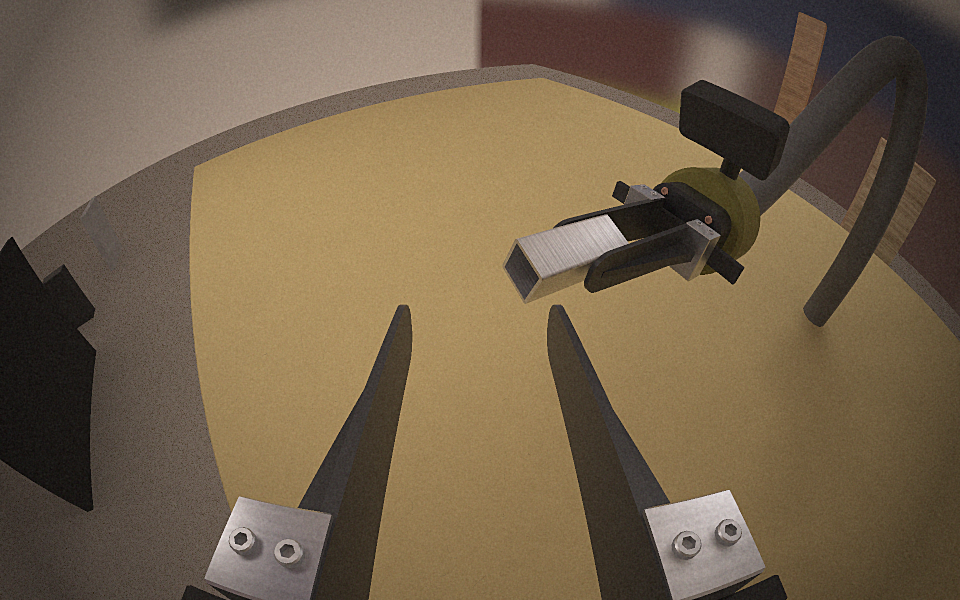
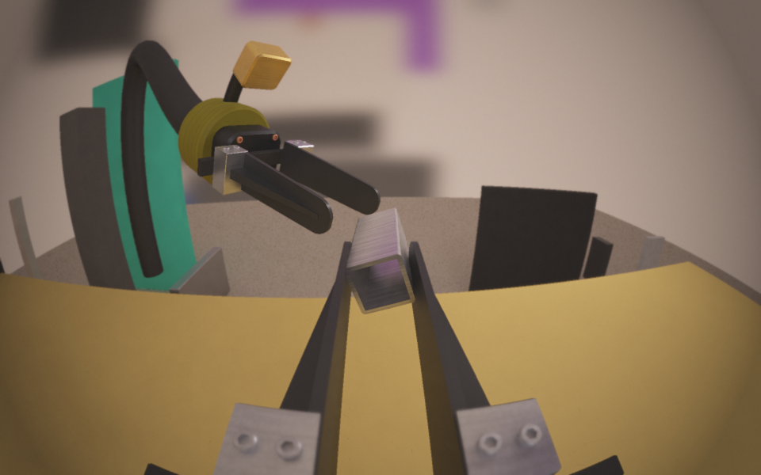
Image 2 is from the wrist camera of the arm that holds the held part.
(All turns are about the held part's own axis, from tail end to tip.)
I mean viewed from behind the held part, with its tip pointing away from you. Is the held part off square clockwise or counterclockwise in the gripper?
counterclockwise
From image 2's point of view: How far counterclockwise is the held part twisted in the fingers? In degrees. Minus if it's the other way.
18.7
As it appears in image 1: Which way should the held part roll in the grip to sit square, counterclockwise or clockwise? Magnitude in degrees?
18.7° counterclockwise
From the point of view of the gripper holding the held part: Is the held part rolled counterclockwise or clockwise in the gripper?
counterclockwise
